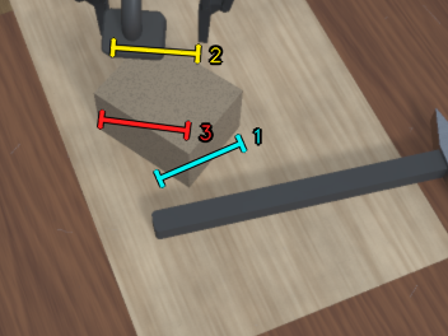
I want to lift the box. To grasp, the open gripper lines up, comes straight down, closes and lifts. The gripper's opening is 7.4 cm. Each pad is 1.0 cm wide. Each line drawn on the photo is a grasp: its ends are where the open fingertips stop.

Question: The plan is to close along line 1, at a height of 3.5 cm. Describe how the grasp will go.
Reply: It slips out as the fingers close.
